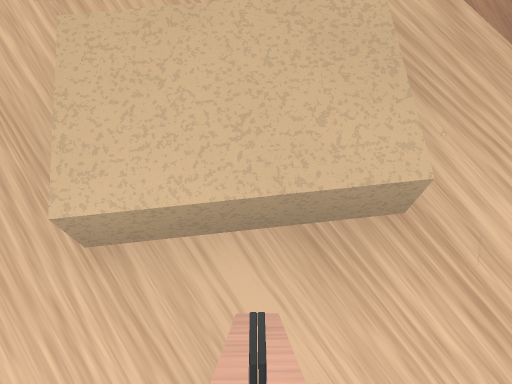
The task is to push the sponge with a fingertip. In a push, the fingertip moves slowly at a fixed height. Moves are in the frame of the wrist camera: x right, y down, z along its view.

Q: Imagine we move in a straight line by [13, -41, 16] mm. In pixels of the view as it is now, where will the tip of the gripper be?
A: [300, 164]

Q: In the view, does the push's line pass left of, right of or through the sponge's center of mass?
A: Right of it

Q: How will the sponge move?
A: It slides, and turns counterclockwise by about 10° (seen from above).
